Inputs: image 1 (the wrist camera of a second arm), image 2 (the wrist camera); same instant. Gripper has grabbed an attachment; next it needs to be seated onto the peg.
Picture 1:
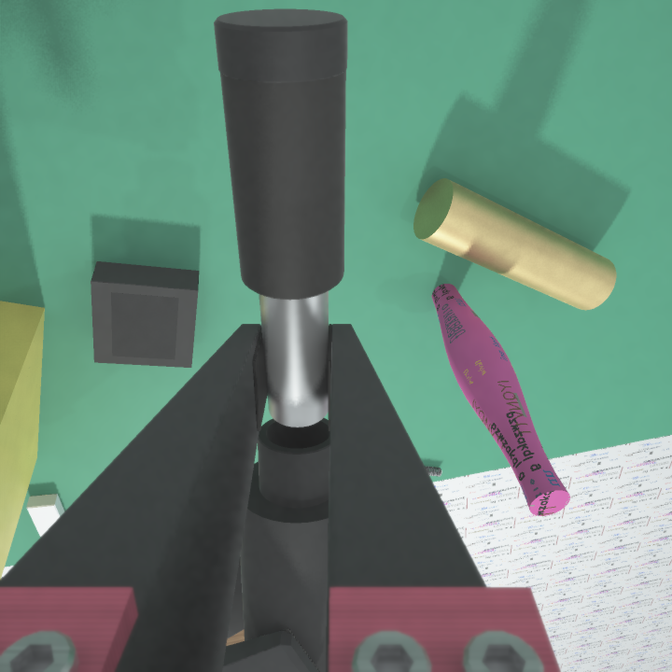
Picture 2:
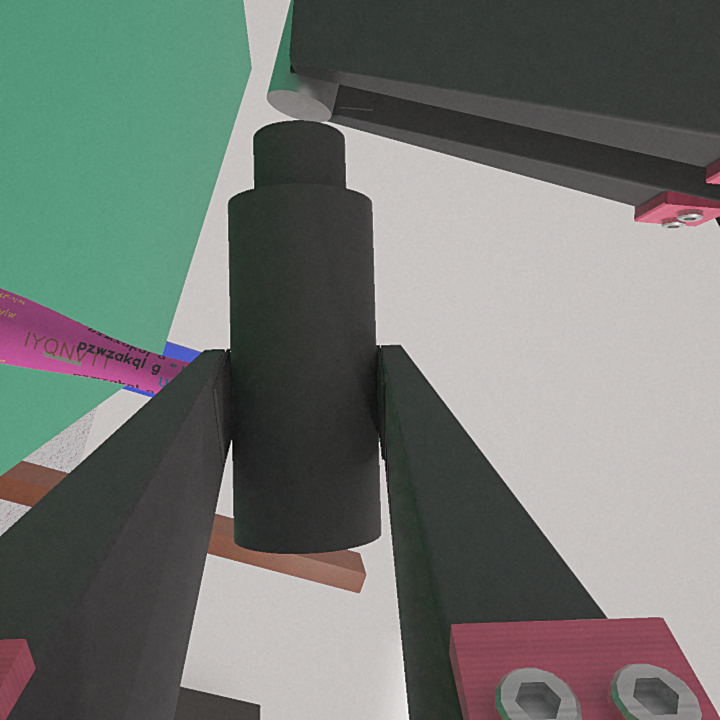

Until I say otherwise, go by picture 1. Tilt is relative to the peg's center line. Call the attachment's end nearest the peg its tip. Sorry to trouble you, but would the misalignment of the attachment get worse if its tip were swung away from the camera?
Yes
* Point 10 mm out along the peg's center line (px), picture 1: [300, 435]
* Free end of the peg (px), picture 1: [298, 406]
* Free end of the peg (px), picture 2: [298, 107]
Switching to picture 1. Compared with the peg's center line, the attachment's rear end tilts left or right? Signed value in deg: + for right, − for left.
-2
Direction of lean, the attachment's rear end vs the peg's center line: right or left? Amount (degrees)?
2° left
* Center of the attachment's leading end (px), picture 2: [299, 138]
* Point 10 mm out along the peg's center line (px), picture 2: [288, 150]
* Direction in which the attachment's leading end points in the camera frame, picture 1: [0.01, -0.94, -0.34]
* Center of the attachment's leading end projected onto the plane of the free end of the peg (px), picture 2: [306, 108]
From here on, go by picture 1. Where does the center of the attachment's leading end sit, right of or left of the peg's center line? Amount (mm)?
0.4 mm left
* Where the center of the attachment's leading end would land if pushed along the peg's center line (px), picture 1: [297, 411]
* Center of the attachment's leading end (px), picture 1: [298, 431]
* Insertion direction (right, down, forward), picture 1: [0.00, -0.82, -0.57]
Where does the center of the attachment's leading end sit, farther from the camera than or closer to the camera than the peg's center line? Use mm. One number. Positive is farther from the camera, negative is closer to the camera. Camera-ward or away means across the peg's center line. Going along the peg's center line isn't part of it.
-1.8
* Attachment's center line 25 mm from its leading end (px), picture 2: [301, 251]
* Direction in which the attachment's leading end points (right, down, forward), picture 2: [-0.03, -1.00, 0.04]
